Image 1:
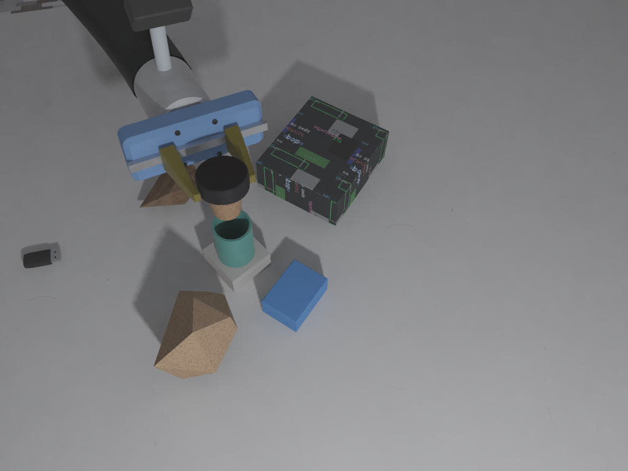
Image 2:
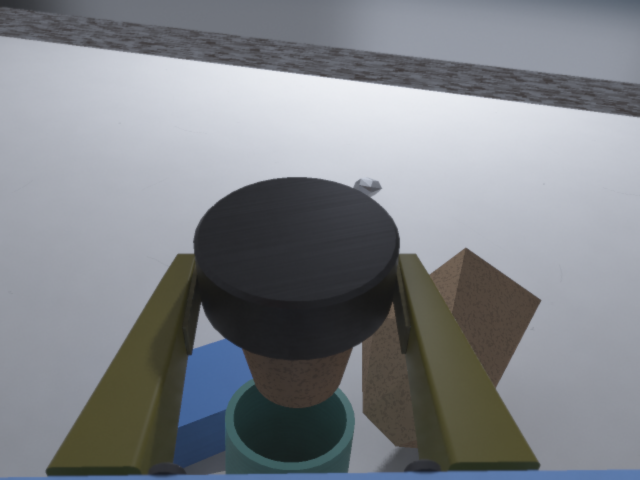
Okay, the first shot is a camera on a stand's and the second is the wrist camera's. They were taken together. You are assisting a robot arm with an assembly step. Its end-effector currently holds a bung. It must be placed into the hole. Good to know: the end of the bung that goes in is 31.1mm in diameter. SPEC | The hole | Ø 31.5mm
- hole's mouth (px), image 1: (231, 224)
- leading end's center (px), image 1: (227, 210)
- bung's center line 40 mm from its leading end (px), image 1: (222, 177)
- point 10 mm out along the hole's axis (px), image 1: (230, 218)
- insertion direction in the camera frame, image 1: [-0.02, 0.53, 0.85]
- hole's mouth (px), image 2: (290, 415)
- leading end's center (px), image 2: (297, 369)
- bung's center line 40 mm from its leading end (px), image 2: (297, 251)
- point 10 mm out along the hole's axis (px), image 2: (292, 389)
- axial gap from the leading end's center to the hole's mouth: 19.7 mm
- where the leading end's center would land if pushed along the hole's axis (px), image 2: (294, 422)
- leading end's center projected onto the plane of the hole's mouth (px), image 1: (229, 223)
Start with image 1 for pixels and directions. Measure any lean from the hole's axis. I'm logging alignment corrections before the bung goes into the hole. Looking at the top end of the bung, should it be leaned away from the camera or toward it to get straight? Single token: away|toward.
toward
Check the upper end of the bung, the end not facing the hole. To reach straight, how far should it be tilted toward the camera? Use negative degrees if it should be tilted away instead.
8°
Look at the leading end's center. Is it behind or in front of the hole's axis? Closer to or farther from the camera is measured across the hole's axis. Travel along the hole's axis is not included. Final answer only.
behind
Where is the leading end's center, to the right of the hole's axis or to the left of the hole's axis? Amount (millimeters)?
left, 1.6 mm
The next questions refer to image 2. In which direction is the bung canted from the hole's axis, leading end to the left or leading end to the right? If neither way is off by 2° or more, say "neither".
right
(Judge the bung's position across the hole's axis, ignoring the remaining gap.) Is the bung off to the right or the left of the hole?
It's off to the right.
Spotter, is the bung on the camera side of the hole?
Yes
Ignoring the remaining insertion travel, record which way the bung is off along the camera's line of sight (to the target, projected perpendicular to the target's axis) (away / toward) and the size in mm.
Toward, 2.5 mm
